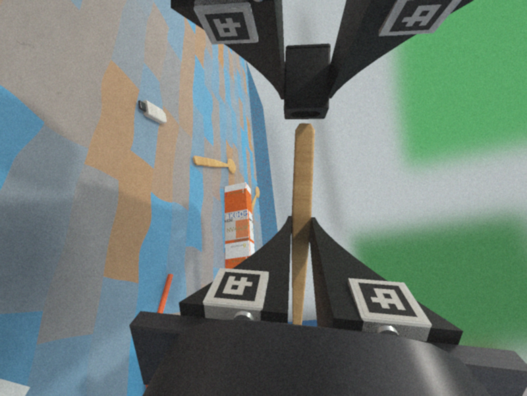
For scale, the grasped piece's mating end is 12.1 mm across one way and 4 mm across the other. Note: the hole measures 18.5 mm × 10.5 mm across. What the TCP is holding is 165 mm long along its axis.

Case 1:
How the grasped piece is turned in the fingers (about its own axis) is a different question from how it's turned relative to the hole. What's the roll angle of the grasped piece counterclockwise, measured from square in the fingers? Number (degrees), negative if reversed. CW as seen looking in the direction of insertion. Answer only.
0

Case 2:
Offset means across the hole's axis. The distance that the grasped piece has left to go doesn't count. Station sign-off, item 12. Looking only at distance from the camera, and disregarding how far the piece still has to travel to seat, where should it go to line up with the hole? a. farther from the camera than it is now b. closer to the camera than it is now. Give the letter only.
a

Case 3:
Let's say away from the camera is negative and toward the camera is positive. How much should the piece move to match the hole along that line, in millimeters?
-2.9 mm

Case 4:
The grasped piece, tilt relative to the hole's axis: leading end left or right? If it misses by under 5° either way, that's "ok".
ok

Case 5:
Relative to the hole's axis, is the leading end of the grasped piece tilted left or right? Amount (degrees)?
Right, 1°

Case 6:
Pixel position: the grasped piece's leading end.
x=305, y=123

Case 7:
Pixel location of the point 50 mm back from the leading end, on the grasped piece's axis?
x=301, y=204

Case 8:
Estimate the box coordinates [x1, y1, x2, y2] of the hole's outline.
[290, 111, 320, 117]

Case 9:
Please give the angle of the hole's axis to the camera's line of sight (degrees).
69°

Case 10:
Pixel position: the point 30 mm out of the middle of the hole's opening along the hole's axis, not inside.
x=303, y=161

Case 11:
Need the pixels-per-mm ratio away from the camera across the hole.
0.6

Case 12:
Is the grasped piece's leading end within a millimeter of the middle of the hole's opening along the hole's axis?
No

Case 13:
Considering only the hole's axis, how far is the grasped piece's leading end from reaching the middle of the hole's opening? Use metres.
0.0071 m

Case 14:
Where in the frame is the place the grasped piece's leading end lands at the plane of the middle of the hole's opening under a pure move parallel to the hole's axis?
x=305, y=112

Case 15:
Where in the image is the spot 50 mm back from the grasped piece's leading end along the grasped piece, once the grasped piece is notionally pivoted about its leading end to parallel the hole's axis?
x=302, y=204
